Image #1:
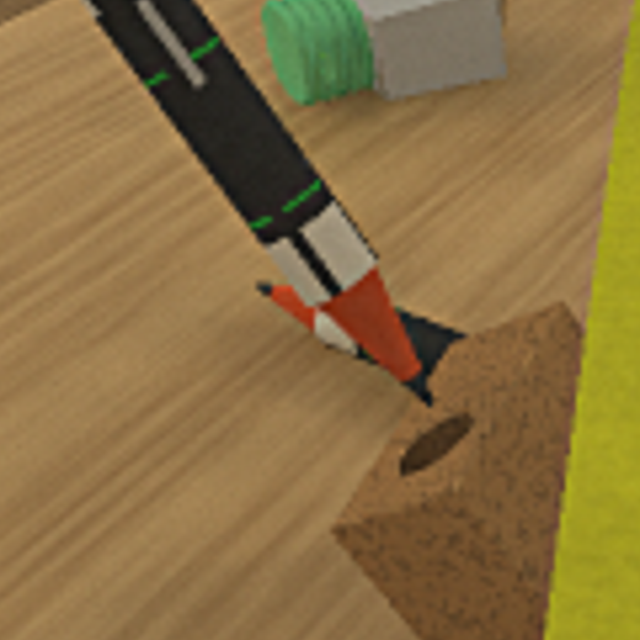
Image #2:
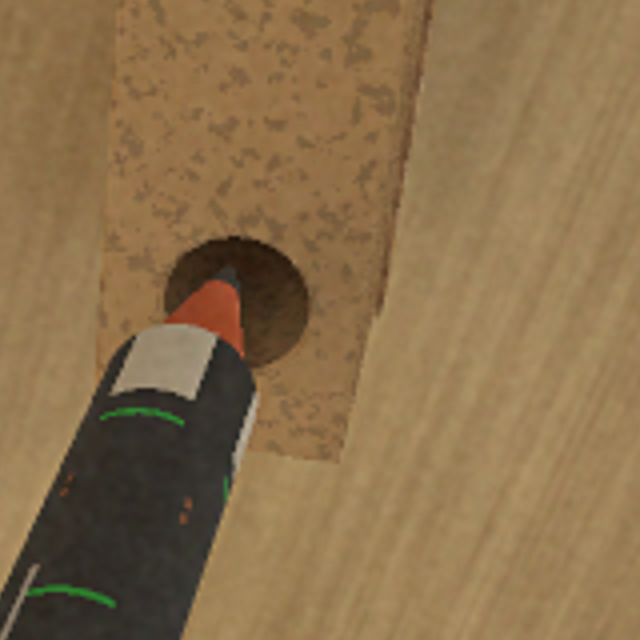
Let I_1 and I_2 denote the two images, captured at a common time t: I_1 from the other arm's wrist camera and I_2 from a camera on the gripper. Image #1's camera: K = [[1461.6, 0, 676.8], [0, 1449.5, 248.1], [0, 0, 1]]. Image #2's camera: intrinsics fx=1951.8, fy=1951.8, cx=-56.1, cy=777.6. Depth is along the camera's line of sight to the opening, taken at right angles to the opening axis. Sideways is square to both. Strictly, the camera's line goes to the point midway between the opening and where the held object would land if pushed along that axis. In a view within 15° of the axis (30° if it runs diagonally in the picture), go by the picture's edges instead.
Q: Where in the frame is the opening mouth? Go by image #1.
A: (434, 440)

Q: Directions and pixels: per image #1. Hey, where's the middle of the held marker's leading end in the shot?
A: (432, 404)

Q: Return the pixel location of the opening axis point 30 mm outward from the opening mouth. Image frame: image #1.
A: (337, 317)

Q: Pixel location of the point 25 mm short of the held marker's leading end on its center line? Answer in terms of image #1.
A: (355, 299)

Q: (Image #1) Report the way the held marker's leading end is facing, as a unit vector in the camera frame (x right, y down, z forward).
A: [0.50, 0.81, 0.31]

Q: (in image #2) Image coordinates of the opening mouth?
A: (235, 308)

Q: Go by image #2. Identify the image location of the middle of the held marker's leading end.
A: (228, 272)

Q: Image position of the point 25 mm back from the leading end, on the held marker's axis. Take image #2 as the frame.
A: (187, 377)

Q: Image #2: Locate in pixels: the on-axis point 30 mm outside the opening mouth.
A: (188, 448)

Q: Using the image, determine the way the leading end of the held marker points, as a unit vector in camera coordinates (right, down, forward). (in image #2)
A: [0.28, -0.61, 0.74]

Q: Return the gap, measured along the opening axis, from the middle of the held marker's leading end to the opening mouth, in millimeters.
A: 4

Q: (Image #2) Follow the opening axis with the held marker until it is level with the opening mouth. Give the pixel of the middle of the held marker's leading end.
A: (234, 255)

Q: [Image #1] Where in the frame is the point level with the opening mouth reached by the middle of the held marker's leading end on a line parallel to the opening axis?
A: (444, 420)

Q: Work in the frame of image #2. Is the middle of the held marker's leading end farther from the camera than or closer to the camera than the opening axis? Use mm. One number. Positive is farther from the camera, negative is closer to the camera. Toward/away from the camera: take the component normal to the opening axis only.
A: -6

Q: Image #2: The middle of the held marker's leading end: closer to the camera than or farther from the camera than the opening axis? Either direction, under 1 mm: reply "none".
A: Closer

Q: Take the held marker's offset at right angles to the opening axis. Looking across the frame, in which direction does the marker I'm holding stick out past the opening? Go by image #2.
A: To the left.

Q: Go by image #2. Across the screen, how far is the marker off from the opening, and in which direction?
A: 2 mm to the left

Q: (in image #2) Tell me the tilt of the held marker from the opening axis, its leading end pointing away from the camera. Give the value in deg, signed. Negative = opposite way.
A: 2.6

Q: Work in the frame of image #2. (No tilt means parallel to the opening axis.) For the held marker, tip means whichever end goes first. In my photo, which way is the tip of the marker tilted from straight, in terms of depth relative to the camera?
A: Away from the camera
